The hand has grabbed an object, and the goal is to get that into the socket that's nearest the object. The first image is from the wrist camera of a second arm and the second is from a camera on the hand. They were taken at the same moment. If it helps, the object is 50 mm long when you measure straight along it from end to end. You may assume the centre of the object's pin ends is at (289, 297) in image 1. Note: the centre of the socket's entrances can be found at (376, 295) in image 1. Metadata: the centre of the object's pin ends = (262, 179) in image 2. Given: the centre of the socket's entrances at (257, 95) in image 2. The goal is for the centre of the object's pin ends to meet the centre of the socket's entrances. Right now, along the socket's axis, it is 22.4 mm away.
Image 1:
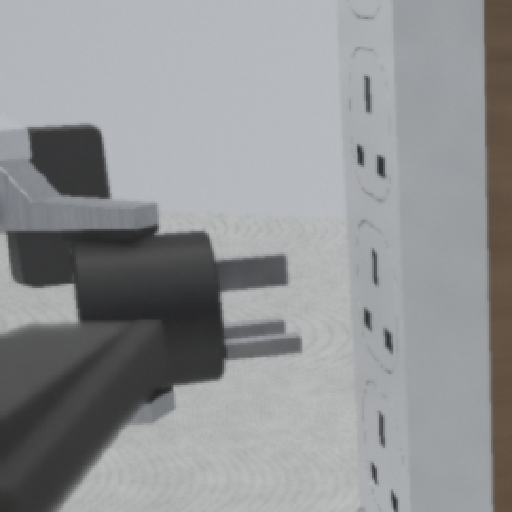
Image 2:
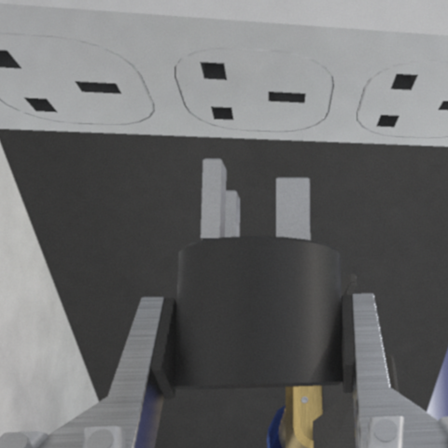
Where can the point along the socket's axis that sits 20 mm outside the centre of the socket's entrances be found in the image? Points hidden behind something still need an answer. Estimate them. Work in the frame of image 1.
(299, 303)
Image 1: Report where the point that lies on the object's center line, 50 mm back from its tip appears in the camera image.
(78, 318)
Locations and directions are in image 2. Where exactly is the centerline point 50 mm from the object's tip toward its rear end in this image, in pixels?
(260, 386)
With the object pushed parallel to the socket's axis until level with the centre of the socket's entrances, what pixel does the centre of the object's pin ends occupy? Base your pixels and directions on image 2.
(263, 95)
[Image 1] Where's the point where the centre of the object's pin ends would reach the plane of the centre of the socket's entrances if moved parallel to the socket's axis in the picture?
(375, 289)
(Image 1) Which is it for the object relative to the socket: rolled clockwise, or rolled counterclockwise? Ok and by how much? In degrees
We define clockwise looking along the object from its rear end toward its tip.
counterclockwise, 5°
